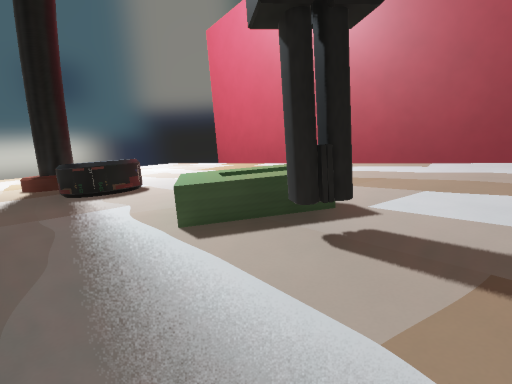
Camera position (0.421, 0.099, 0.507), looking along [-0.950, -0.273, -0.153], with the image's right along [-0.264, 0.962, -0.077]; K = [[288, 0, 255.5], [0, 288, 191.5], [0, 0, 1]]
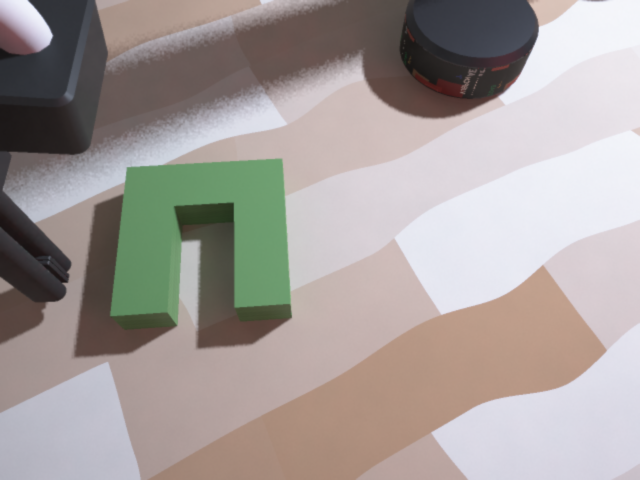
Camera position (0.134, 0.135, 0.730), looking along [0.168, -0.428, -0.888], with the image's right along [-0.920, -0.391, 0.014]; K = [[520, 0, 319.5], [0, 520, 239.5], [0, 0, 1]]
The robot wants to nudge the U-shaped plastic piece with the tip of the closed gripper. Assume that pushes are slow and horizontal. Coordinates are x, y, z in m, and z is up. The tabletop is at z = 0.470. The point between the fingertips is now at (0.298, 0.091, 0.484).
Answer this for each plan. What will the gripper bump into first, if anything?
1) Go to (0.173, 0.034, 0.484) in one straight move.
The U-shaped plastic piece
